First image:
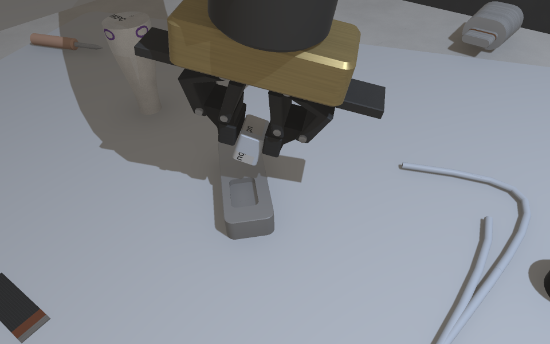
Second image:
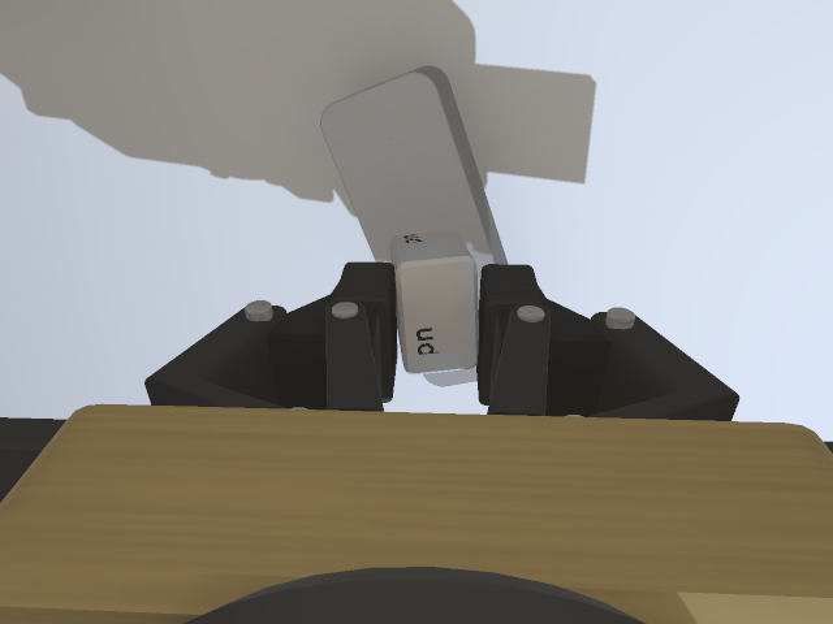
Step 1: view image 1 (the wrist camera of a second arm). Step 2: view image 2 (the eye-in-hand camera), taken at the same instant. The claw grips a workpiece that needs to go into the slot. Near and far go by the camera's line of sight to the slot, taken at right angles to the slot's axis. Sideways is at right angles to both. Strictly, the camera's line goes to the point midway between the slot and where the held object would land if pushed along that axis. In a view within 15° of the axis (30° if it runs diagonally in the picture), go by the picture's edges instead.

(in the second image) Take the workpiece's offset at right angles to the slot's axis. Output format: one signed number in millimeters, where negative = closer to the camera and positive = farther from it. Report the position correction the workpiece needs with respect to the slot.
16

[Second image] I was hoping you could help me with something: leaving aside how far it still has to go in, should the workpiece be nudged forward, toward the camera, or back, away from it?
back

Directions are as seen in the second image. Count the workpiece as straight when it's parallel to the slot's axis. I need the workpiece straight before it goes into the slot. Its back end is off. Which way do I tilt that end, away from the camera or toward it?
Away from the camera.

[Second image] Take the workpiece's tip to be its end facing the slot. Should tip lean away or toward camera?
toward

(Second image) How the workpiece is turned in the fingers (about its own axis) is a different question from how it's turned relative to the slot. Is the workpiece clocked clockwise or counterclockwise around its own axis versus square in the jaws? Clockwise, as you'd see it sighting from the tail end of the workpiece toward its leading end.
counterclockwise

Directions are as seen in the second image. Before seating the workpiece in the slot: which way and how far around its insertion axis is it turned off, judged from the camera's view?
clockwise 16.6°

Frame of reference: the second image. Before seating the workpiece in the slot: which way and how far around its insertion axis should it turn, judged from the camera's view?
counterclockwise 16.6°
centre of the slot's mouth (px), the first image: (243, 191)
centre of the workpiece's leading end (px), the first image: (247, 151)
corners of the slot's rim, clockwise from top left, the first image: (228, 179), (254, 176), (259, 204), (231, 208)
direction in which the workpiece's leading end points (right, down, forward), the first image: [-0.32, 0.71, 0.63]
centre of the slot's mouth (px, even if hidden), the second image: (444, 306)
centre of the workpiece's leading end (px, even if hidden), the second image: (427, 283)
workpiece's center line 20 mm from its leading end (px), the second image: (439, 318)
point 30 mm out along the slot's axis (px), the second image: (420, 365)
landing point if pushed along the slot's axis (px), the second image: (444, 250)
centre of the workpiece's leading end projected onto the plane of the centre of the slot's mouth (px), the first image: (249, 174)
